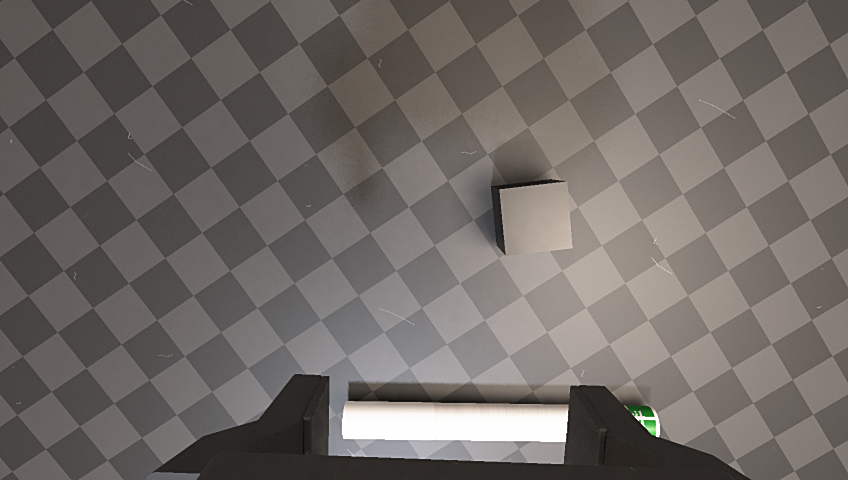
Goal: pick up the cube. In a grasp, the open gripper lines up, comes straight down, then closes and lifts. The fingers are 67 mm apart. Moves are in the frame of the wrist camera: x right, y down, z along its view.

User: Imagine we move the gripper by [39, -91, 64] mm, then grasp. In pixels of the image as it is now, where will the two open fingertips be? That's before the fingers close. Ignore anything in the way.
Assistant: [454, 137] and [620, 144]

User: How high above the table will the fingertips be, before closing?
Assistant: 17 mm

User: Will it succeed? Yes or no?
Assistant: No
